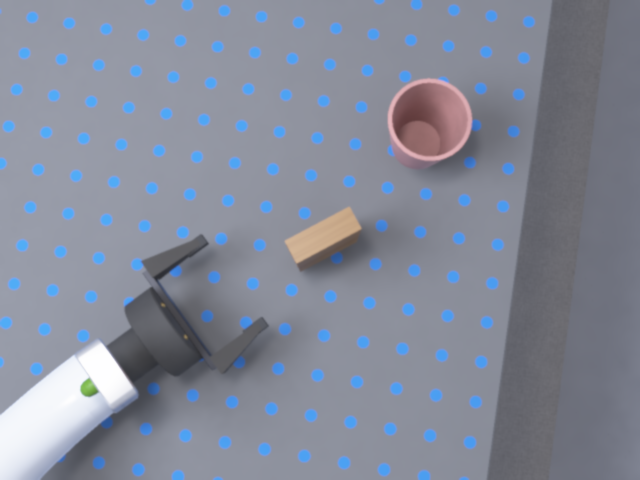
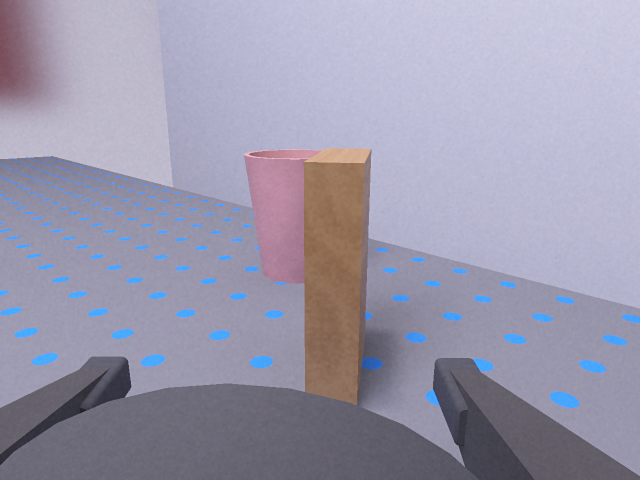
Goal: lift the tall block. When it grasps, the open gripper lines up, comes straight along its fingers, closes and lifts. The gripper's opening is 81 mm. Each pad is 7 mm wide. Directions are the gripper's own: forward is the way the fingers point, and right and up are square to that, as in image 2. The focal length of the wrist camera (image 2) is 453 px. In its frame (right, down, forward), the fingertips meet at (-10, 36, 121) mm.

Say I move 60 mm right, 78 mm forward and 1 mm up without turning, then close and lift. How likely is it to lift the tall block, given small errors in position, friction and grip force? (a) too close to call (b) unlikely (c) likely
b

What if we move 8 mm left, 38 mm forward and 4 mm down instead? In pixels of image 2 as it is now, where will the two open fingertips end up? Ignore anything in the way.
(152, 322) and (384, 323)

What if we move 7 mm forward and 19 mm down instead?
(147, 415) and (422, 416)

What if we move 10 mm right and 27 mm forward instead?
(194, 326) and (443, 327)

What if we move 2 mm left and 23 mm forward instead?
(153, 332) and (410, 333)
